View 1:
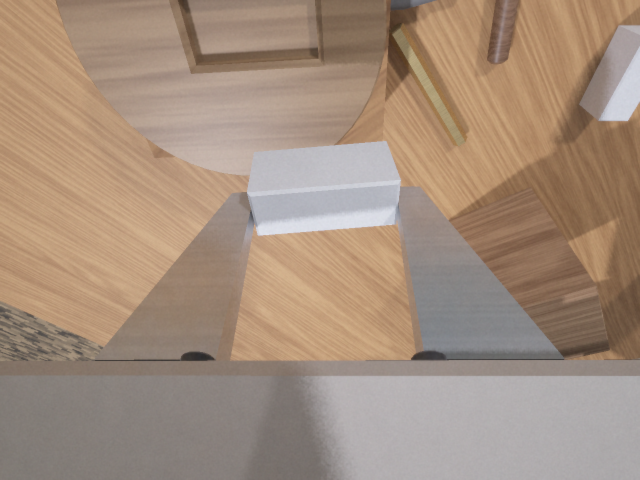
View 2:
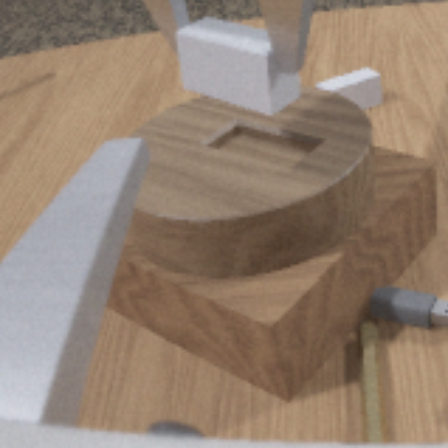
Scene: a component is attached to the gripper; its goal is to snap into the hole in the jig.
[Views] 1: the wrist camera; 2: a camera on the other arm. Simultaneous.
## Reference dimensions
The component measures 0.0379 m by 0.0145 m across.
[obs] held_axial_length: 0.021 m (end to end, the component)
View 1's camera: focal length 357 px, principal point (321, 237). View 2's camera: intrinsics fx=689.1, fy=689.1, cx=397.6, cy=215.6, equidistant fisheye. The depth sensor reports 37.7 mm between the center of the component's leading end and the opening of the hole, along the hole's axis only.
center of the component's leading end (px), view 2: (240, 94)
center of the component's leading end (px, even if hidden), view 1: (321, 166)
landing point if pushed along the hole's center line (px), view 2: (258, 191)
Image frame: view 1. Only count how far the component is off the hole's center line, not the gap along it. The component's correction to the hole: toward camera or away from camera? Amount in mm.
Toward camera, 17.6 mm.
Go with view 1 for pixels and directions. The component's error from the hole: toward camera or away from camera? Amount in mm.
Away from camera, 17.6 mm.
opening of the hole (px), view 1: (250, 31)
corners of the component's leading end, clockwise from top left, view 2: (186, 89), (213, 74), (297, 99), (271, 116)
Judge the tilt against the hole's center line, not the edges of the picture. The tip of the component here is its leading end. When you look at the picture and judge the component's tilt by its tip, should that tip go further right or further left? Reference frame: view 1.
The tip should go further right.
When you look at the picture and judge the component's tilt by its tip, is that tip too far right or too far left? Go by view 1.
The tip is too far left.
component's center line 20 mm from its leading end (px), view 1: (325, 208)
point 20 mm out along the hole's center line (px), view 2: (252, 95)
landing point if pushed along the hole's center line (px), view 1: (324, 112)
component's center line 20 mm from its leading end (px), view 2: (234, 36)
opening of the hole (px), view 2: (260, 141)
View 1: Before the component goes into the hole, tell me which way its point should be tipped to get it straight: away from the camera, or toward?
Toward
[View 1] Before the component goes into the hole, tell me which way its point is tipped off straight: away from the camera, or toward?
Away
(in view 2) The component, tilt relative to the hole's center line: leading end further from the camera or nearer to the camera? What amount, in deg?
further, 3 deg
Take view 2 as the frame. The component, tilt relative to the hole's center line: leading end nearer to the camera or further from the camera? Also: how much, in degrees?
further, 3 deg
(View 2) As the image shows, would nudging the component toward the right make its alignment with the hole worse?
No
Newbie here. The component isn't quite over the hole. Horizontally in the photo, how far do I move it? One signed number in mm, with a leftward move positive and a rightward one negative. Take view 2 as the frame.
-4.1 mm
